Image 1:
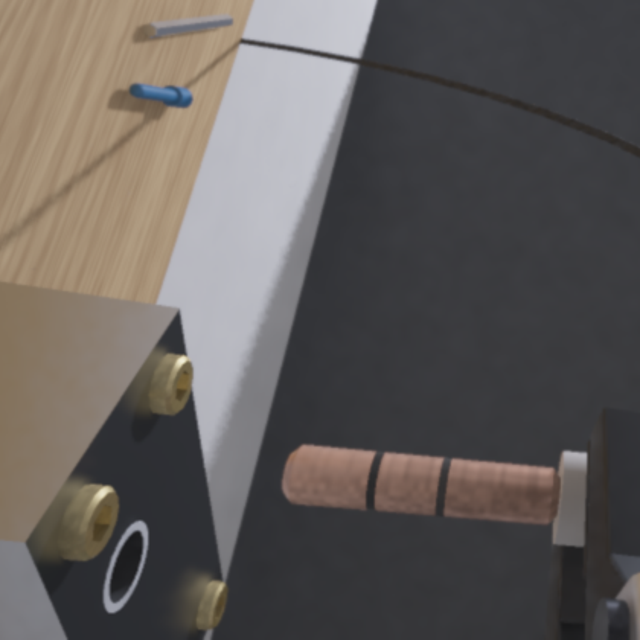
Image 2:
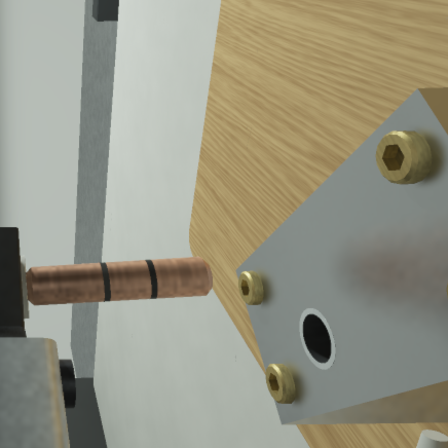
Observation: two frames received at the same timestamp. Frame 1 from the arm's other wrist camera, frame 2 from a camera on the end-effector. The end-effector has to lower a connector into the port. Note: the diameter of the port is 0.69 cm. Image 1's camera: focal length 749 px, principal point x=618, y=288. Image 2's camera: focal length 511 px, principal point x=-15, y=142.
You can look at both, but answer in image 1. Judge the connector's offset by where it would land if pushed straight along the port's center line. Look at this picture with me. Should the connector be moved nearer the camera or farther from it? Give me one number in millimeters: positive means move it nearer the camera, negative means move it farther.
+3.4 mm
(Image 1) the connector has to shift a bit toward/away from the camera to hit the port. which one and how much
toward, 3.4 mm
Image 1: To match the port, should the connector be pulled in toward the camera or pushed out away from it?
Pulled in
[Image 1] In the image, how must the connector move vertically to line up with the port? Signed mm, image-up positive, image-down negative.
-10.8 mm
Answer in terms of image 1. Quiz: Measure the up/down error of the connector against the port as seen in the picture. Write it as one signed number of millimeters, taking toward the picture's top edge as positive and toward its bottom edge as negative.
+10.8 mm
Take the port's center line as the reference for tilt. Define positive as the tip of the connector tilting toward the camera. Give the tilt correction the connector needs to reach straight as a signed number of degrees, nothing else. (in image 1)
4
